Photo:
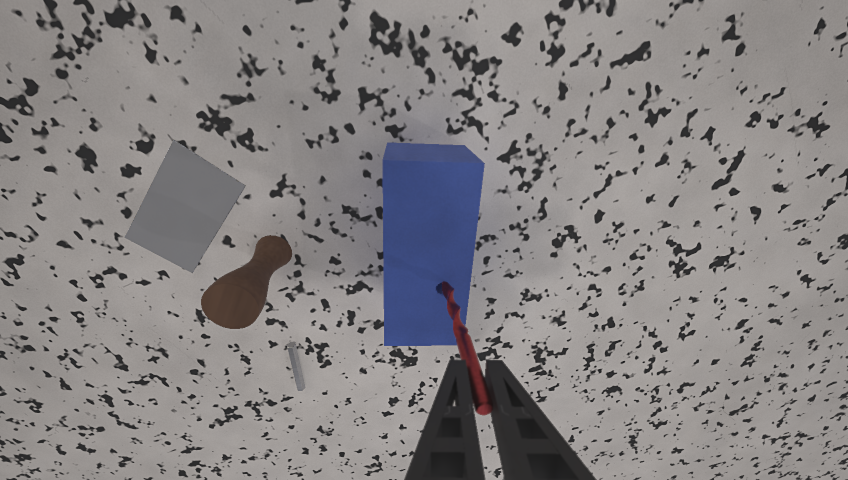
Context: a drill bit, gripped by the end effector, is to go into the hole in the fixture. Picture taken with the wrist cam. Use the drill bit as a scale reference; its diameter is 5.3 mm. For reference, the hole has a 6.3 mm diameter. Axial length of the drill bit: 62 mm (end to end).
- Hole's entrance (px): (443, 288)
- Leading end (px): (446, 284)
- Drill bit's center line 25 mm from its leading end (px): (457, 321)
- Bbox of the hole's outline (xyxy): [436, 282, 450, 294]
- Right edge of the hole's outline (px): (450, 287)
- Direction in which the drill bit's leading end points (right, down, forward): [-0.10, -0.41, 0.91]
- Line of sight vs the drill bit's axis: 34°
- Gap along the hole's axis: 2 mm
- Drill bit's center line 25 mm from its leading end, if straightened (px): (455, 321)
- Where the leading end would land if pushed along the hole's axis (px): (446, 282)

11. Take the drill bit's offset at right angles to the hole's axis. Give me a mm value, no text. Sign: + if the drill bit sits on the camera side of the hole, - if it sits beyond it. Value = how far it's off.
3

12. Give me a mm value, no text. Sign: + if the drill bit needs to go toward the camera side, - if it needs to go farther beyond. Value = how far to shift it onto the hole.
-3

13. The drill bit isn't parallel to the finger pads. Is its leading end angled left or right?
Left

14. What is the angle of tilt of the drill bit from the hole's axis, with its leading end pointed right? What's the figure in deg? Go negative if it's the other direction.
-2

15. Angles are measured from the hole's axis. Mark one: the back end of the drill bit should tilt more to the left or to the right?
left
